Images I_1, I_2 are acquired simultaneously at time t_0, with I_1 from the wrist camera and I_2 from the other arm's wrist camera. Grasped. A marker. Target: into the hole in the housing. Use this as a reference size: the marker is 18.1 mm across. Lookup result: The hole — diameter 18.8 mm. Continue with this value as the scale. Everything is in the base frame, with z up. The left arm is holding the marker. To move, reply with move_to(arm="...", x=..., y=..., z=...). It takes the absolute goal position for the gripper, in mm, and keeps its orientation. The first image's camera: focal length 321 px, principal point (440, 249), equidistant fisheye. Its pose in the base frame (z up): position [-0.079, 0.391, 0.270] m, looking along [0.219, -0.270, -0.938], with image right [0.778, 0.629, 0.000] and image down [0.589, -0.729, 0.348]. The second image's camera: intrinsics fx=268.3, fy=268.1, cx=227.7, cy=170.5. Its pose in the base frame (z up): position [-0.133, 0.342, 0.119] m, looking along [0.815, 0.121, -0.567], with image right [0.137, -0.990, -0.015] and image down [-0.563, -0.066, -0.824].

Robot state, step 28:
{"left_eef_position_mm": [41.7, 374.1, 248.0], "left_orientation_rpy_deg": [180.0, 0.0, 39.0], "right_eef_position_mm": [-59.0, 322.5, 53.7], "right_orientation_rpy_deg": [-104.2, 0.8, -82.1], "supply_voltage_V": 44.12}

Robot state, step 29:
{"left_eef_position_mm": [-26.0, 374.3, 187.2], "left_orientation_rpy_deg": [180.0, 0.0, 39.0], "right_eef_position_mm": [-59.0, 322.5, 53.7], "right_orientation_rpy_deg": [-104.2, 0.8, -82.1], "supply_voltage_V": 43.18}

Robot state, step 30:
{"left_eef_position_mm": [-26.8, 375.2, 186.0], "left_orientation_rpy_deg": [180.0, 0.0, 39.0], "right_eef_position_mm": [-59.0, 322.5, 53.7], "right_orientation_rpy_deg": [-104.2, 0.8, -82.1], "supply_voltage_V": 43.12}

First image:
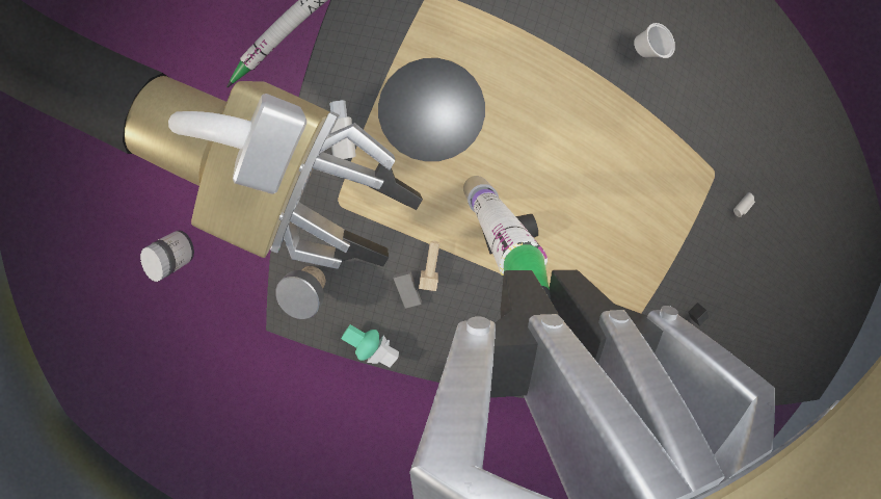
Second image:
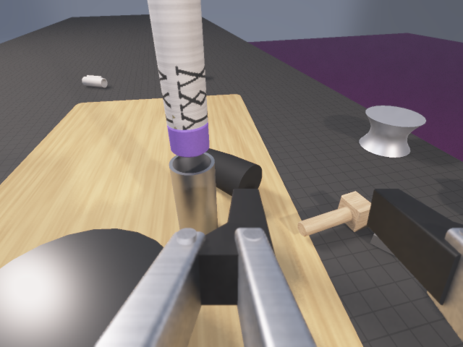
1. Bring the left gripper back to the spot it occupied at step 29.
move_to(arm="left", x=-26.0, y=374.3, z=187.2)

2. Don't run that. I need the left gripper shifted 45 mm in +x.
move_to(arm="left", x=18.2, y=375.2, z=186.0)
